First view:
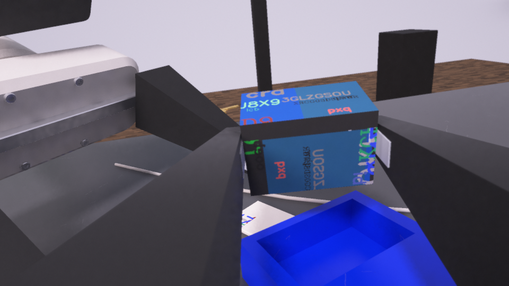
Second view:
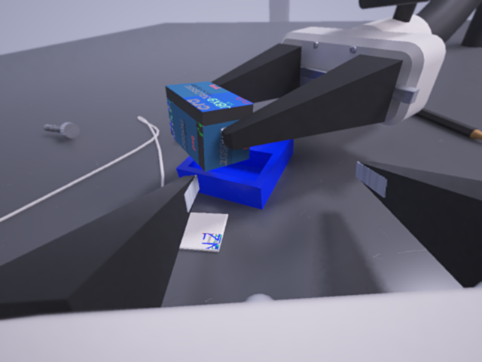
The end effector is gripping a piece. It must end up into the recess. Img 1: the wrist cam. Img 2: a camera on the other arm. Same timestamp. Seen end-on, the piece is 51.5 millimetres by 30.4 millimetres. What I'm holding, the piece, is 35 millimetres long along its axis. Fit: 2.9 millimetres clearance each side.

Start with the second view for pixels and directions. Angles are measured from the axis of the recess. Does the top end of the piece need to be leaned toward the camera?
Yes

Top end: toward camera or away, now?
away

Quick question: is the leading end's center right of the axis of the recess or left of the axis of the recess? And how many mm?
Left, 14 mm

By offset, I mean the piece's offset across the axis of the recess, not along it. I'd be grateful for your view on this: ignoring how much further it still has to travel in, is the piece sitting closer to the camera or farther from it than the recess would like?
closer

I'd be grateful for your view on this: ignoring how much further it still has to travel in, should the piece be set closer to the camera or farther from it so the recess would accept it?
farther

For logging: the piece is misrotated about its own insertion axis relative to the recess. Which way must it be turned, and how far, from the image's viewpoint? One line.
counterclockwise 30 degrees

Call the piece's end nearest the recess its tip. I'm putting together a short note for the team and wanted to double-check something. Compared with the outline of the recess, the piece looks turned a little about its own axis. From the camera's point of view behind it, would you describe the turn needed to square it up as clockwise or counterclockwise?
Counterclockwise

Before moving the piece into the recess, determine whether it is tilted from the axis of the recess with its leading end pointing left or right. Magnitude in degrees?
Left, 10°

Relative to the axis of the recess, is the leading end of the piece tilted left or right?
Left
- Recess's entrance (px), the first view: (334, 237)
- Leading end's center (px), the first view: (306, 169)
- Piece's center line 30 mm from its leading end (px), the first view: (303, 110)
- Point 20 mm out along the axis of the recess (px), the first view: (334, 196)
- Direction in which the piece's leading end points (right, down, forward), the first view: [0.11, 0.86, 0.50]
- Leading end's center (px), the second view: (208, 147)
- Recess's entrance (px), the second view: (230, 160)
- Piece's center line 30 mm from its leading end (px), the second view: (206, 101)
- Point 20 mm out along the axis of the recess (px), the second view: (226, 137)
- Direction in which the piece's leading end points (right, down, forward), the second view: [-0.06, 0.81, 0.58]
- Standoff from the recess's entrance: 24 mm
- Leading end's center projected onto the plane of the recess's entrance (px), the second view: (214, 175)
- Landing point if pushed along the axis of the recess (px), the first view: (307, 213)
